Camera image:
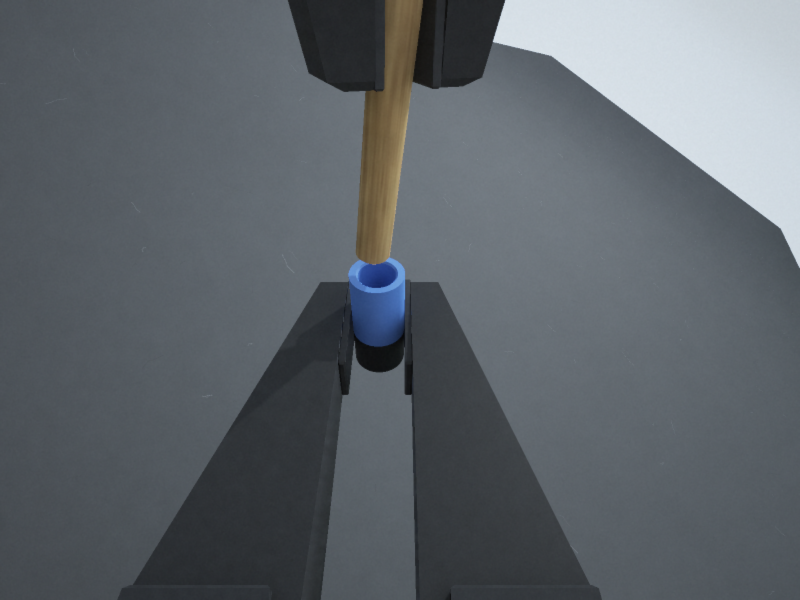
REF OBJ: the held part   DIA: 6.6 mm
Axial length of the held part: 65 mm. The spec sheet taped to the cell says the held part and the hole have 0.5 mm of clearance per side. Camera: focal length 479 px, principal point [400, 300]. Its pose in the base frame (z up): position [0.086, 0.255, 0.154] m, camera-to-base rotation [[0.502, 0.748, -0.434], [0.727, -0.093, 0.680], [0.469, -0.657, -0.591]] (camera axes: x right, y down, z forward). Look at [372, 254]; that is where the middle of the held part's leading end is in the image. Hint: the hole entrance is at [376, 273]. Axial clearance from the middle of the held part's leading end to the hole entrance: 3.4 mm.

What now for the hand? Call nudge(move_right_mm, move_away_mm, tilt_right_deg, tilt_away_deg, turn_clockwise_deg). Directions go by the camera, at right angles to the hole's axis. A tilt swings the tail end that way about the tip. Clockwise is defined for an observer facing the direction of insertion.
nudge(0.7, -1.9, -6, 3, 0)
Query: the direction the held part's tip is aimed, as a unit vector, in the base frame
[0.14, 0.35, -0.93]
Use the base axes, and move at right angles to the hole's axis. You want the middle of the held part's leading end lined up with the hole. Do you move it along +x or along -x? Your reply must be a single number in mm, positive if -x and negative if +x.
-1.9
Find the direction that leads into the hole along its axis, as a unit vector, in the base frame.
[0.23, 0.40, -0.89]
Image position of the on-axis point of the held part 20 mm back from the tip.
[381, 161]
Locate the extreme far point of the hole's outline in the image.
[376, 261]
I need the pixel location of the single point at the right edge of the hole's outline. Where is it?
[396, 273]
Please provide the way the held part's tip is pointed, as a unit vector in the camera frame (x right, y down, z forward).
[-0.11, 0.68, 0.73]
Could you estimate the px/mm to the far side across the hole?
3.4
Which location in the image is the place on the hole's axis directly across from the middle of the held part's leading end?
[376, 260]
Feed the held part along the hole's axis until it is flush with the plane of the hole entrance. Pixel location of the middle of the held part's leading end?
[373, 267]
